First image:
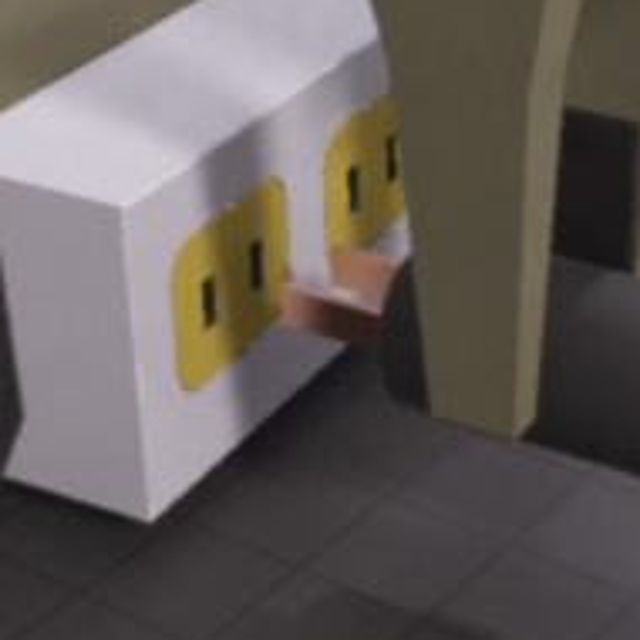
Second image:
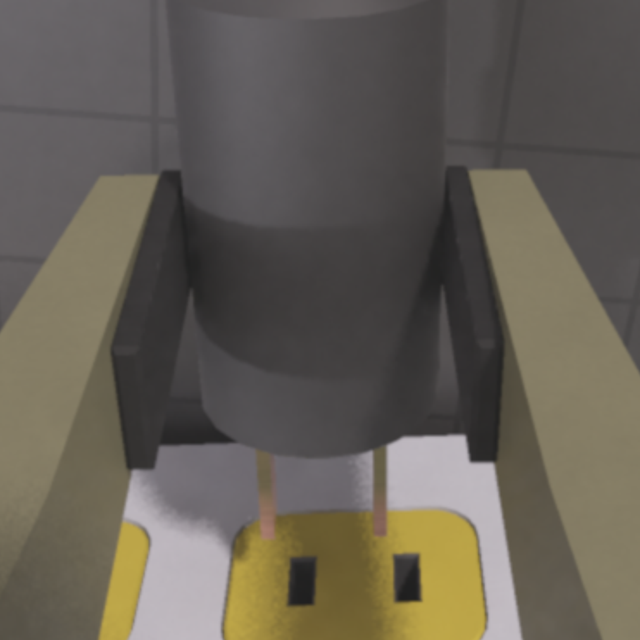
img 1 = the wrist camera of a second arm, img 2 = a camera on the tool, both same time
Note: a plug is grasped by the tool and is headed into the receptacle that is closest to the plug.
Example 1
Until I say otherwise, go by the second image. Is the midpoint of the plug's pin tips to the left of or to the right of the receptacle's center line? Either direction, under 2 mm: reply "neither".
Left

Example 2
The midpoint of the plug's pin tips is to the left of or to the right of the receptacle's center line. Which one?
Left

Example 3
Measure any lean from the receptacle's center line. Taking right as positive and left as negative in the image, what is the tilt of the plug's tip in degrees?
-2°

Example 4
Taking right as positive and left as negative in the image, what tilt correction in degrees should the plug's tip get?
2°

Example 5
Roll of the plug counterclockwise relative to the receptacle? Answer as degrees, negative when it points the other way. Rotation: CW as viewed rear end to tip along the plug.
1

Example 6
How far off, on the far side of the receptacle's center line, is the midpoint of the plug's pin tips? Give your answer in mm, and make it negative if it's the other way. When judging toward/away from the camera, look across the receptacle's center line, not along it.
-1.2

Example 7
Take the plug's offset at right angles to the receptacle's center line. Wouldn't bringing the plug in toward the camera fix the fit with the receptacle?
No
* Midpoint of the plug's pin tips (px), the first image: (307, 283)
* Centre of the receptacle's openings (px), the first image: (233, 283)
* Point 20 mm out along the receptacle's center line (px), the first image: (354, 315)
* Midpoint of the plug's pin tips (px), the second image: (324, 521)
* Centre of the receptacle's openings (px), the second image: (354, 579)
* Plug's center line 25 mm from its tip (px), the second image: (319, 341)
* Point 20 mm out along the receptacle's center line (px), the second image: (346, 449)
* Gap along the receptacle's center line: 10.7 mm
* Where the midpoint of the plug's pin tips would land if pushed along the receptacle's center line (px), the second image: (330, 588)
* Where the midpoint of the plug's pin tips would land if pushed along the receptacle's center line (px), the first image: (243, 266)
